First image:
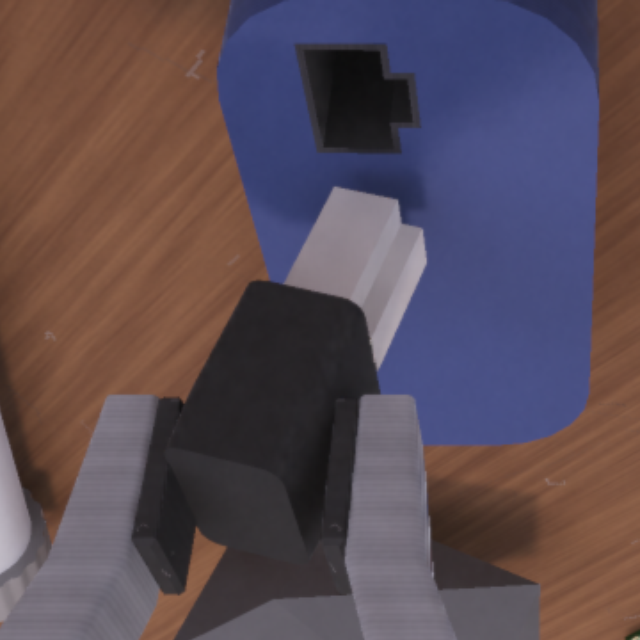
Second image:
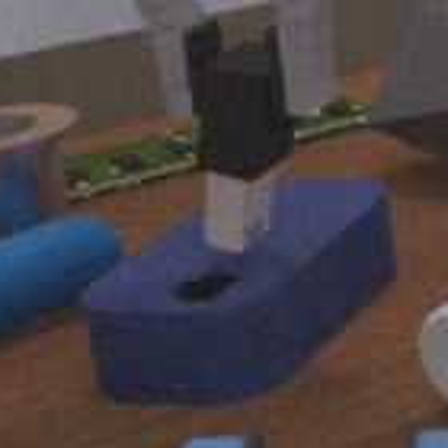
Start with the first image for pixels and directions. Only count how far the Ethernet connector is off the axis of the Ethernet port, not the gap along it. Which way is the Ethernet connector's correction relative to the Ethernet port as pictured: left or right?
Left
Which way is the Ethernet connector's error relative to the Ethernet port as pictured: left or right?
Right
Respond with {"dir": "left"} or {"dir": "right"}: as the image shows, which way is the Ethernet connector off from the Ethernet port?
{"dir": "right"}
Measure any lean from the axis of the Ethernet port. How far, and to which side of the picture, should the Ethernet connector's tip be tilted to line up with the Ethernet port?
15.5° to the left
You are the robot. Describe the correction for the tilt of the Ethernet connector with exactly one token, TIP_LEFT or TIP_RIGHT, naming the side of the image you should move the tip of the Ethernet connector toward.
TIP_LEFT
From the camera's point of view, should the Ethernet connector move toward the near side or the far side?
Toward the near side.
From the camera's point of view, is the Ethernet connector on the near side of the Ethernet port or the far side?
The far side.
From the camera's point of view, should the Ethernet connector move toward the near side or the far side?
Toward the near side.
